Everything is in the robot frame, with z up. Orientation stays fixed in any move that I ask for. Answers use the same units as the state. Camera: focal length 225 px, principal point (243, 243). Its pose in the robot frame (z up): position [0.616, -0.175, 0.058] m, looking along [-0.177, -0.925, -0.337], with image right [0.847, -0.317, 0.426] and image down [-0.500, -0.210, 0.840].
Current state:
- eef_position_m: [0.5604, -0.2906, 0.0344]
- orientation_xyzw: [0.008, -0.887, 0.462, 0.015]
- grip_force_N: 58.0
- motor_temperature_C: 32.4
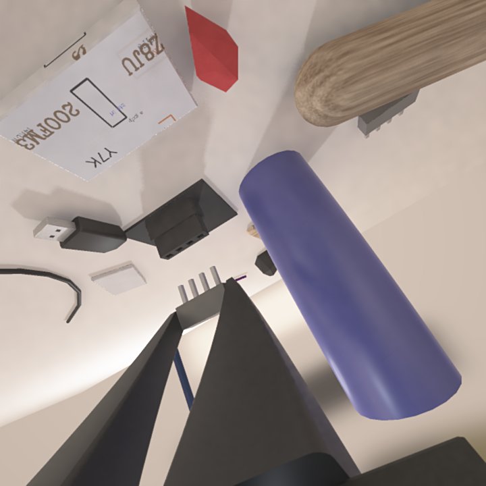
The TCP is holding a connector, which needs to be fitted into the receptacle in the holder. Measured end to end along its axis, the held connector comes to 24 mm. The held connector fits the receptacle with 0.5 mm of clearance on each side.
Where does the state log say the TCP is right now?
[0.5604, -0.2906, 0.0344]

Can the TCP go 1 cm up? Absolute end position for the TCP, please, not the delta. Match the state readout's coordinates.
[0.5604, -0.2906, 0.0444]
